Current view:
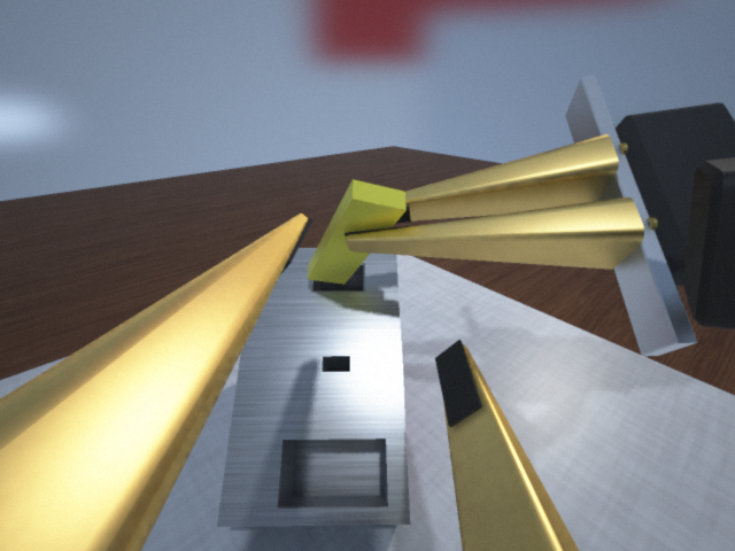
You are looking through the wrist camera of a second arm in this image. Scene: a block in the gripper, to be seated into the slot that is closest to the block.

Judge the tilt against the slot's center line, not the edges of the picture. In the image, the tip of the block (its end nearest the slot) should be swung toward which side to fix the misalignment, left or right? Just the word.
right
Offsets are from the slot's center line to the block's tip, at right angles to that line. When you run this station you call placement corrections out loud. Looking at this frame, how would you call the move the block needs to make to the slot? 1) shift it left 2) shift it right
2
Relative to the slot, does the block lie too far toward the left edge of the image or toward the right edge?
It lies too far toward the left edge.
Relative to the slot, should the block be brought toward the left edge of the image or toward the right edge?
It should be brought toward the right edge.
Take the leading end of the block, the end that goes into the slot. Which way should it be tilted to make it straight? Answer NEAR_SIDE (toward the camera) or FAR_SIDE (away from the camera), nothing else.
NEAR_SIDE
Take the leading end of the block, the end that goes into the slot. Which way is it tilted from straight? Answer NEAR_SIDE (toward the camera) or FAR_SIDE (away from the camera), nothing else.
FAR_SIDE
